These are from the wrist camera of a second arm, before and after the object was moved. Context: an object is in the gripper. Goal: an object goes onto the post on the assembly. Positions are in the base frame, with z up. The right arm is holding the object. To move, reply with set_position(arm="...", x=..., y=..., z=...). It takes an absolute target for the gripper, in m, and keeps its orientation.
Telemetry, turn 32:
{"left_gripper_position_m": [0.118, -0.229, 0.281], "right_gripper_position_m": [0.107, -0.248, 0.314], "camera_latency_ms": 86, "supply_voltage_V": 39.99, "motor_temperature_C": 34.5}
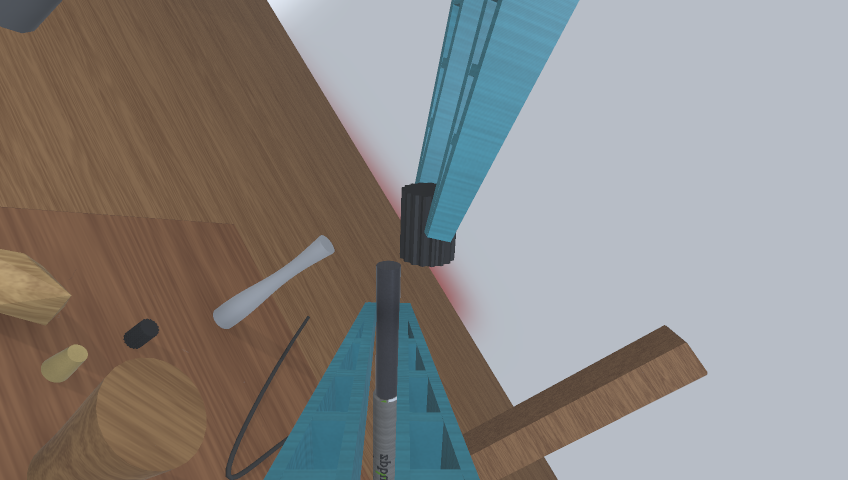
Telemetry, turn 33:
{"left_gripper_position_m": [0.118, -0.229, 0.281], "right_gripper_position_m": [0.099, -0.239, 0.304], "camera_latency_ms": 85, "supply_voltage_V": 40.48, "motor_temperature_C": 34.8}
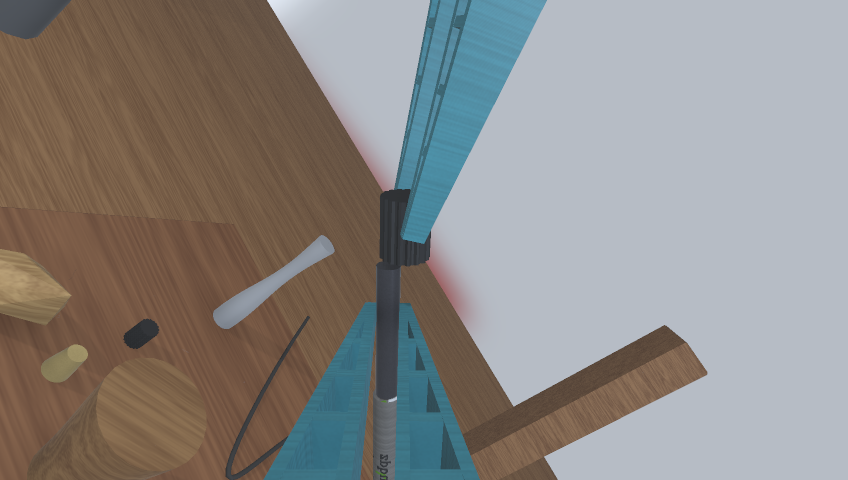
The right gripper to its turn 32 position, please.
set_position(arm="right", x=0.107, y=-0.248, z=0.314)
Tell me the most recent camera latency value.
85 ms
